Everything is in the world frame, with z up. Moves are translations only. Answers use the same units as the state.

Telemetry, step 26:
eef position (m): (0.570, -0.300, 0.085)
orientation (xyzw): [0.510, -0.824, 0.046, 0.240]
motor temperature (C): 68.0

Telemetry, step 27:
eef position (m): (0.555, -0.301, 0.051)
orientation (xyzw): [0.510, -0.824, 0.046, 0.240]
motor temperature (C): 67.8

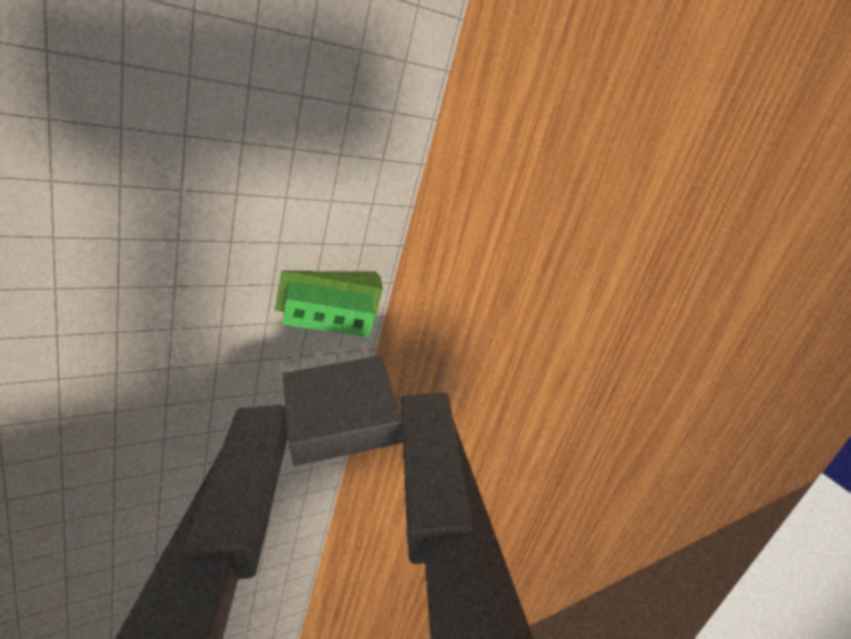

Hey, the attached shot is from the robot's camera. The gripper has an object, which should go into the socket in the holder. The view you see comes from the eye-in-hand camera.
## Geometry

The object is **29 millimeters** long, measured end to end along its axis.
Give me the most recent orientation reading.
[0.510, -0.824, 0.046, 0.240]
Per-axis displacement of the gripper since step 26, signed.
(-0.015, -0.001, -0.034)
